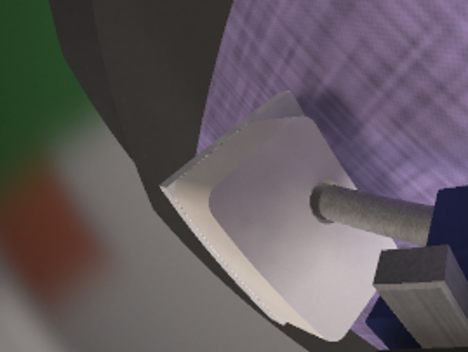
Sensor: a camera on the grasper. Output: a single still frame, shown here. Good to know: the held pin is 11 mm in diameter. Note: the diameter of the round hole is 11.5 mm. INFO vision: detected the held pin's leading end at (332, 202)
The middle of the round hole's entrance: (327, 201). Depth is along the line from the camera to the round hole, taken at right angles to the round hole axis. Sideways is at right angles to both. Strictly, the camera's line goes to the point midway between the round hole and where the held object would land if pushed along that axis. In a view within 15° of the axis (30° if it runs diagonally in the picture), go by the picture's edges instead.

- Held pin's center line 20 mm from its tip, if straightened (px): (377, 206)
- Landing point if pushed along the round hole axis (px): (327, 201)
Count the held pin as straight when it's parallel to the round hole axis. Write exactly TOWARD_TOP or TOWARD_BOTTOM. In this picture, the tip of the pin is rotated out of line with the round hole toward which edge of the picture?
TOWARD_TOP
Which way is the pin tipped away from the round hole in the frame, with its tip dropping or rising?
rising
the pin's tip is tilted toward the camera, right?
yes
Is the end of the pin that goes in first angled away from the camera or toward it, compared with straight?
toward
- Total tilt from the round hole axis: 10°
